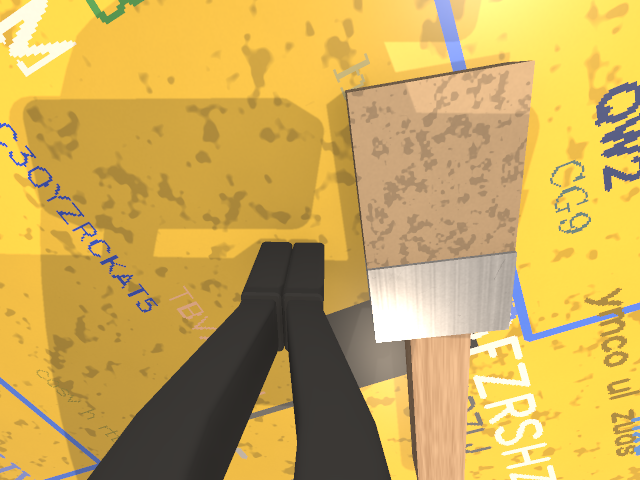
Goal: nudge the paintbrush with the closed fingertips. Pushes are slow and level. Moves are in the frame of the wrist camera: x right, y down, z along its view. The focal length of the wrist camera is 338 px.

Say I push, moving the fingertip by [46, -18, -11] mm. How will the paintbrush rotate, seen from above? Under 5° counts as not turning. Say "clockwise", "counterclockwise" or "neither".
clockwise

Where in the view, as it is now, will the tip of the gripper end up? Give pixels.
[460, 202]

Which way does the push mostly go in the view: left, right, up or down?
right

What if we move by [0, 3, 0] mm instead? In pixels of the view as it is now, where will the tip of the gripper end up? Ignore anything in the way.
[293, 277]
